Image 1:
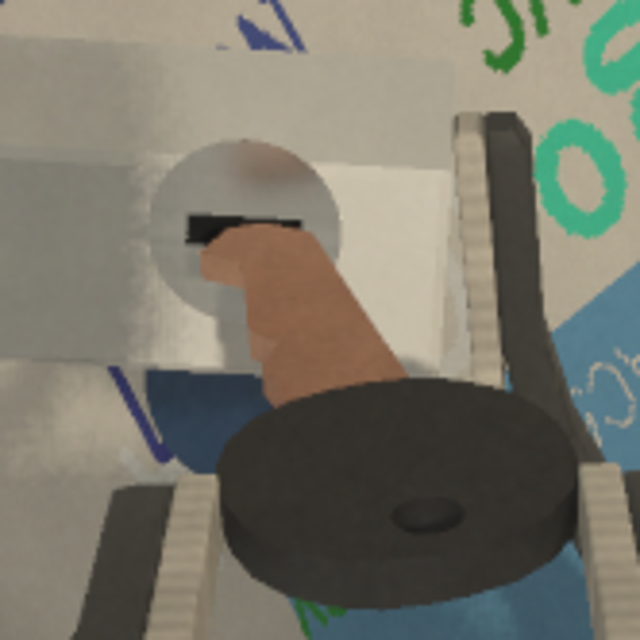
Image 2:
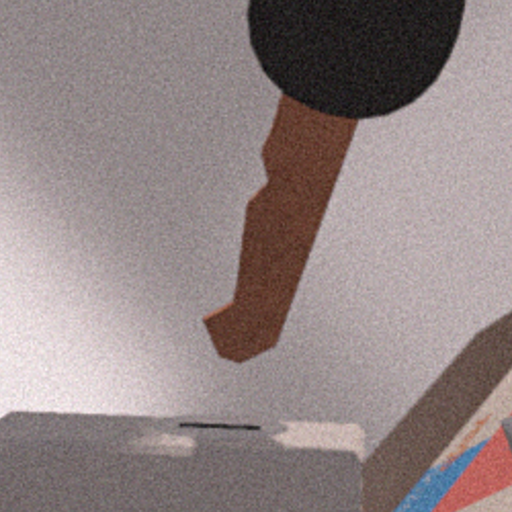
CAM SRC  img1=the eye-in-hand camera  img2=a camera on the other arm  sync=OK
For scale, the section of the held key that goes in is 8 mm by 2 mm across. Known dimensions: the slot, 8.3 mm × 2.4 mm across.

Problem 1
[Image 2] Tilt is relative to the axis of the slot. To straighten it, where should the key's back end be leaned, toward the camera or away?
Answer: It should be leaned away from the camera.
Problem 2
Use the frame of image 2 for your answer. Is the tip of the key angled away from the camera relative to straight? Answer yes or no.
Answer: yes
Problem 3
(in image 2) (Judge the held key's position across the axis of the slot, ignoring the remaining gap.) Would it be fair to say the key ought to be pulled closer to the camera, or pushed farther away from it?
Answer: pulled
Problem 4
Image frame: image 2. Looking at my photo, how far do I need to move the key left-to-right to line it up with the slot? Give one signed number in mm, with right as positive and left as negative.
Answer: -0.8 mm
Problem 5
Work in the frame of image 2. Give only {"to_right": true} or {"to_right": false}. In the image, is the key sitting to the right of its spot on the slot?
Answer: {"to_right": true}
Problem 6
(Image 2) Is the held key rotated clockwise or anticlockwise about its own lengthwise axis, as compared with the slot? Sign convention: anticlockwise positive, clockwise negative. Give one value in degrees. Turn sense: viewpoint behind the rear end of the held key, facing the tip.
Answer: +7
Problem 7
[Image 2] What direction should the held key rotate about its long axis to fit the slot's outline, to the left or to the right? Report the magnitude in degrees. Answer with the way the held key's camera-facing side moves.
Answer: 7° left
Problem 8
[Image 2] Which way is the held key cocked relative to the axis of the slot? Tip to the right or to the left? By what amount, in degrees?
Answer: 18° left
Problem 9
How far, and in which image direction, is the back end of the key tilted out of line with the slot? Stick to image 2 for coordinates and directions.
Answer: 18° to the right
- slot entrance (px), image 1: [244, 232]
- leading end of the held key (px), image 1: [246, 238]
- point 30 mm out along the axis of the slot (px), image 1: [203, 399]
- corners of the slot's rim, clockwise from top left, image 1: [186, 213], [303, 220], [301, 251], [185, 244]
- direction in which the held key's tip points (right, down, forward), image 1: [-0.28, -0.37, 0.88]
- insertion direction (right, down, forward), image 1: [0.03, -0.33, 0.94]
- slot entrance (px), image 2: [219, 426]
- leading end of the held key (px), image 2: [229, 358]
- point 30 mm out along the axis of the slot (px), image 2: [226, 125]
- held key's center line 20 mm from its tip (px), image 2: [296, 171]
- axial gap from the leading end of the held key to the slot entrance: 6.8 mm
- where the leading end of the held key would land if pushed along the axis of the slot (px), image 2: [227, 423]
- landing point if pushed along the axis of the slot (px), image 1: [254, 206]
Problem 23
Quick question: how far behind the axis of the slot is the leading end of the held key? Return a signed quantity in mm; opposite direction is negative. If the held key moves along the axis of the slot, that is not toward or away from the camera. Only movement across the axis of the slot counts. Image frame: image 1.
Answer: -2.1
